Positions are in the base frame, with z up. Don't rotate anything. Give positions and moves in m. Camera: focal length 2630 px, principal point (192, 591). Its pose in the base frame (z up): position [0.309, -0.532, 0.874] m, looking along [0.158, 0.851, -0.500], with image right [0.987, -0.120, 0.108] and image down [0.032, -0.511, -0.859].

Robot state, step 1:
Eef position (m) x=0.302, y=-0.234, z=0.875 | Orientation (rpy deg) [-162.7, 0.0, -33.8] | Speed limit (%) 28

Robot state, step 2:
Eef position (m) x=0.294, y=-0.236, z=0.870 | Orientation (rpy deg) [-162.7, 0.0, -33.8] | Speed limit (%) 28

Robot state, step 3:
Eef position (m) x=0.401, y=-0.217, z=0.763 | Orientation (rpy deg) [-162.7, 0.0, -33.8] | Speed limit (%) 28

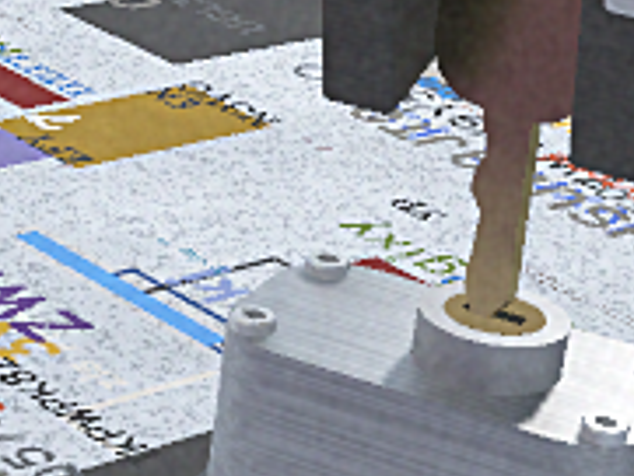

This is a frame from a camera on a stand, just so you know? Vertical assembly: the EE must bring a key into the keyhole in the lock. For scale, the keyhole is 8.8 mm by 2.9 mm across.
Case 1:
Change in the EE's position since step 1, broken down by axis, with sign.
x=0.099, y=0.017, z=-0.112

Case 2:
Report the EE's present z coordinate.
0.763

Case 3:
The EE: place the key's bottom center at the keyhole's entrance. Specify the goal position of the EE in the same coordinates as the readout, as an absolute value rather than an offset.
x=0.405, y=-0.210, z=0.760
